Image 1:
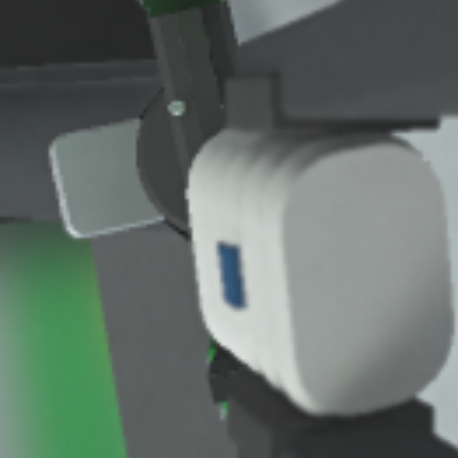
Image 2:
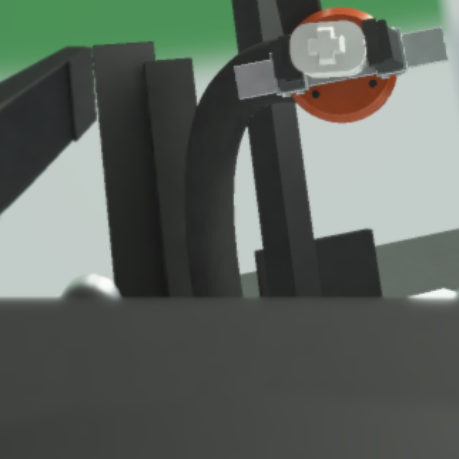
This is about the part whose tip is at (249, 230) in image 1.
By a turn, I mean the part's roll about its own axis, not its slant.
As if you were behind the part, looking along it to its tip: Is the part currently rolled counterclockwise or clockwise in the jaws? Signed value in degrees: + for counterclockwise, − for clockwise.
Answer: 8
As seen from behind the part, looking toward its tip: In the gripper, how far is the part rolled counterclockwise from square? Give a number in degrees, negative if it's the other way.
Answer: 8
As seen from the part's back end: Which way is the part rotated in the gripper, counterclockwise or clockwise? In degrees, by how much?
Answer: Counterclockwise, 8°
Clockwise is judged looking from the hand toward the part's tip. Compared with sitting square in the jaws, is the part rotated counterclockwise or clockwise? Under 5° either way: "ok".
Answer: Counterclockwise
